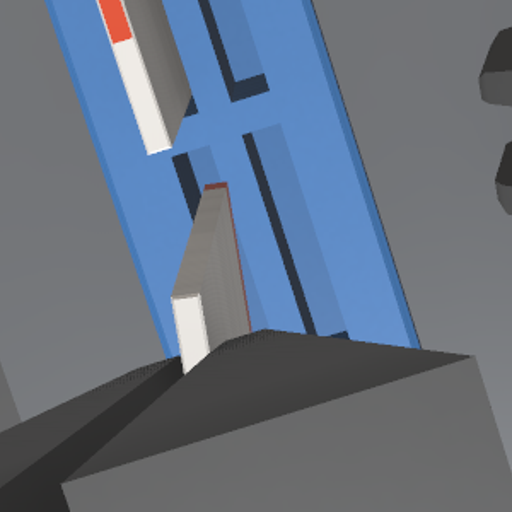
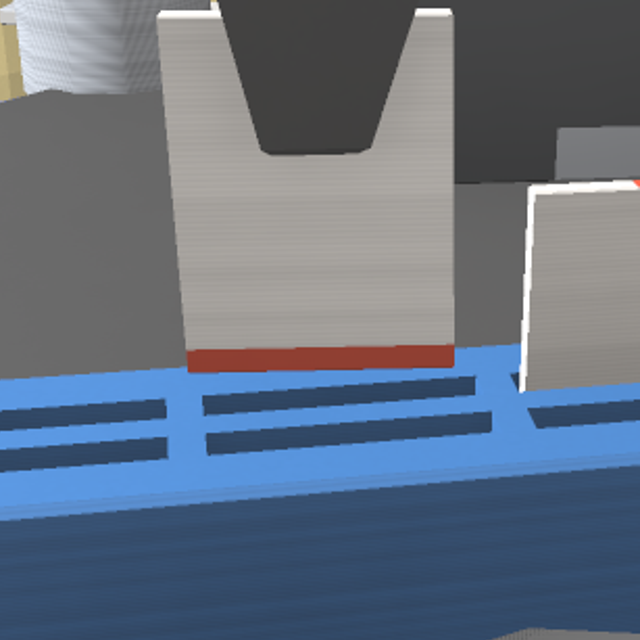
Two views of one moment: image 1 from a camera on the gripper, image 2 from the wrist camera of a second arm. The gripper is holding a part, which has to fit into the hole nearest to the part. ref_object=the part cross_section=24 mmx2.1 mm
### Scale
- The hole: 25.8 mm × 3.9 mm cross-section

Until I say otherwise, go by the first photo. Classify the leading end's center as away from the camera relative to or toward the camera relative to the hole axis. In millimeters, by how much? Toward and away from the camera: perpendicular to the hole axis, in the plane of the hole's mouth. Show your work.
The first photo: leading end at (236, 304), hole at (231, 275)
The second photo: leading end at (322, 366), hole at (344, 395)
Let g be the gap along the axis, d the offset away from the first photo's camera, and s the offset to the right in the first photo
s ≈ 0.8 mm
In the first photo it looks 2.6 mm out along the axis: 0.29 g + 0.96 d - 0.01 s = 2.6
In the second photo it looks 2.6 mm out along the axis: 0.88 g + 0.14 d - 0.45 s = 2.6
Solving: g = 3.1 mm, d = 1.8 mm
Final answer: Away, 1.8 mm
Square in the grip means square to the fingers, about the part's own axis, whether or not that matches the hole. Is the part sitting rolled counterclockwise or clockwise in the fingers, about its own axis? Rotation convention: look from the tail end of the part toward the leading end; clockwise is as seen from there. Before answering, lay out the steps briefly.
Across its leading end, its midline runs from (225, 305) to (247, 302)
Square in the fingers, that would run from (226, 307) to (247, 301)
So it's rolled about 9° clockwise
Final answer: Clockwise
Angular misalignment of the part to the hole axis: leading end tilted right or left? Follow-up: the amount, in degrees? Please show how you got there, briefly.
Leading end at (236, 304)
10 mm back along its center line: (230, 342)
If it were straight, that would be at (233, 339)
The difference has a component of 2.6 px left
At about 11.4 px/mm, that's 2.6 / 11.4 = 0.2 mm
Its tail end leans asin(0.2 / 10) = 1° that way, so its leading end points right
Final answer: Right, 1 degree
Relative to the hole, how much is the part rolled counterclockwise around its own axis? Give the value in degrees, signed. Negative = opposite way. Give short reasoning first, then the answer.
Across its leading end, its midline runs from (225, 305) to (247, 302)
Matched to the hole, that would run from (226, 307) to (247, 301)
So it's rolled about 9° clockwise
Final answer: -9
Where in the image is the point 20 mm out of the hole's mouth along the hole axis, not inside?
(223, 346)
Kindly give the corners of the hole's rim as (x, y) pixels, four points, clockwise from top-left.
(170, 156), (209, 145), (290, 392), (252, 403)
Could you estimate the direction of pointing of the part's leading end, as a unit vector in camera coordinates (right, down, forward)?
[0.05, -0.16, 0.99]
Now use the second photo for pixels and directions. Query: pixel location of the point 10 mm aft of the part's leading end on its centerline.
(317, 263)
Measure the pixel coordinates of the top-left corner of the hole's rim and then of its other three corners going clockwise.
(201, 395), (475, 375), (484, 394), (203, 415)
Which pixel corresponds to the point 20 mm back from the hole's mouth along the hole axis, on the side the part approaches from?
(340, 189)
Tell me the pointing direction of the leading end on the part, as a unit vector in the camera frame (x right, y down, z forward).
[0.00, 0.91, 0.42]
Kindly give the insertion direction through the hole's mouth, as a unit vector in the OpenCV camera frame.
[-0.02, 0.89, 0.45]
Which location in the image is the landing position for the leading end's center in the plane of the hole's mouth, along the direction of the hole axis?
(322, 396)
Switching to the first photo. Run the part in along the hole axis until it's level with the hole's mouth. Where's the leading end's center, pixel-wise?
(237, 294)
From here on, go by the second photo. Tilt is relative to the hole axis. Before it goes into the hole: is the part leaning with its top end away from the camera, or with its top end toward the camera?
away
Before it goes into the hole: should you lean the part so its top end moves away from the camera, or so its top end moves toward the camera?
toward
